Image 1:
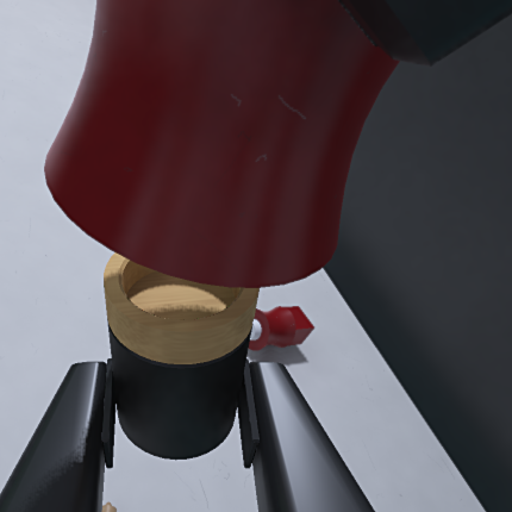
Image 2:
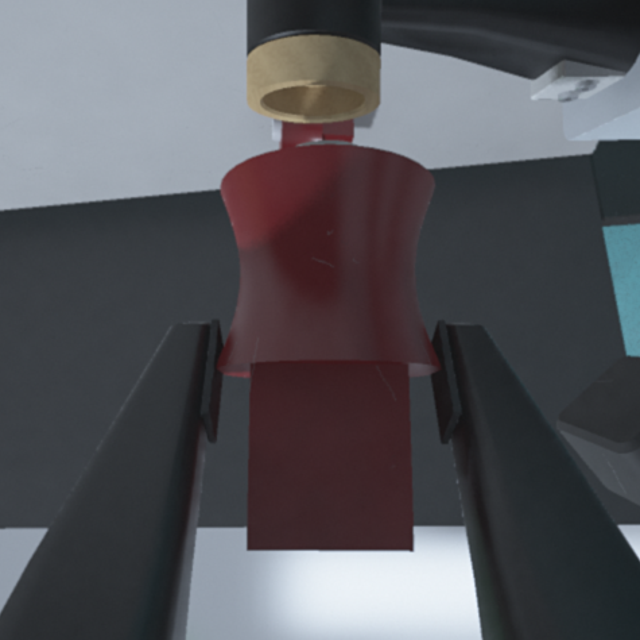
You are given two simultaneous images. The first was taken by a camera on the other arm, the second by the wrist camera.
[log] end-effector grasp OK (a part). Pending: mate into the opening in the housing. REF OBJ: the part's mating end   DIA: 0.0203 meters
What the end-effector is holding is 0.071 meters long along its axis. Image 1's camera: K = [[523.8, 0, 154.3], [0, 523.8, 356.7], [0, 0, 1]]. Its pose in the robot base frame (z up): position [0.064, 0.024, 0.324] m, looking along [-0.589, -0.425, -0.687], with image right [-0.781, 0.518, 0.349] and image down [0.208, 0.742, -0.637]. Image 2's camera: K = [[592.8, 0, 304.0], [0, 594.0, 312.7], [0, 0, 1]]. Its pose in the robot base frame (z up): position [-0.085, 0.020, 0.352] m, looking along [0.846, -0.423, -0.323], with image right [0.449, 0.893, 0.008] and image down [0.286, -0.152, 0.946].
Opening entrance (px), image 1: [181, 275]
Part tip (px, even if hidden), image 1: [184, 228]
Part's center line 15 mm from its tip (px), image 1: [213, 132]
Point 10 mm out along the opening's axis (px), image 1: [183, 225]
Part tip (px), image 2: [326, 161]
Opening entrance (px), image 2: [313, 103]
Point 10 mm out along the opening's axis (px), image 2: [313, 154]
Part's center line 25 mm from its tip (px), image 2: [327, 281]
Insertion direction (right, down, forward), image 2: [0.00, -1.00, -0.04]
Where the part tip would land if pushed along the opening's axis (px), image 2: [326, 104]
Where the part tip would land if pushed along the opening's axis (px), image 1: [181, 285]

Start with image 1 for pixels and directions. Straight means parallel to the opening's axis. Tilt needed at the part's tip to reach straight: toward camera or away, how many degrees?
Away, 2°

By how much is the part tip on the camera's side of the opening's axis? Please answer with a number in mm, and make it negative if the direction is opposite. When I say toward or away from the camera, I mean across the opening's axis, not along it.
3

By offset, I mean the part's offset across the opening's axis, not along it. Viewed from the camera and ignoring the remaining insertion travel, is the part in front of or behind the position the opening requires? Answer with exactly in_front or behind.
in_front

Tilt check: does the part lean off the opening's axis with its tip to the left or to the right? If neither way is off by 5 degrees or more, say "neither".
Left

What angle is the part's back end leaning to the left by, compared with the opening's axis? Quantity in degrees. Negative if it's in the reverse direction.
-13
